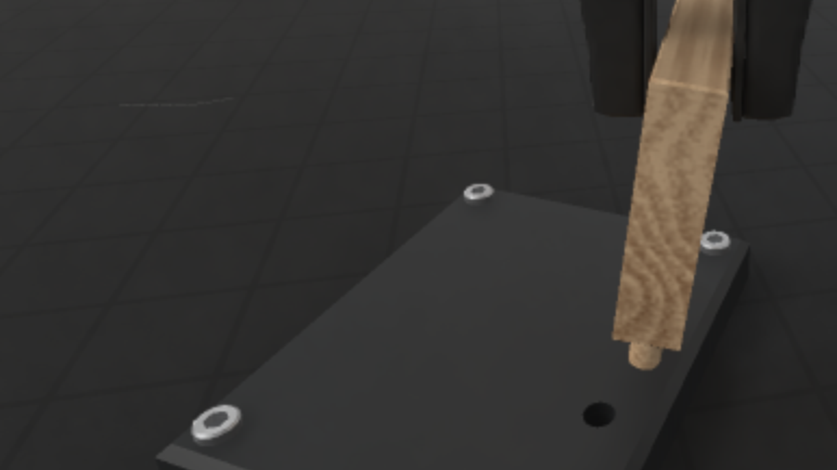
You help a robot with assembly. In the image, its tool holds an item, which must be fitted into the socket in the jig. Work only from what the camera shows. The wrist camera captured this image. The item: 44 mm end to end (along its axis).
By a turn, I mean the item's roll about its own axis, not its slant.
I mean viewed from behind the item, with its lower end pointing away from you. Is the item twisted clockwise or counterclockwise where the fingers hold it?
Clockwise
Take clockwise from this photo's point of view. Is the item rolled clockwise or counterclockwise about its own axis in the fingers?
Clockwise
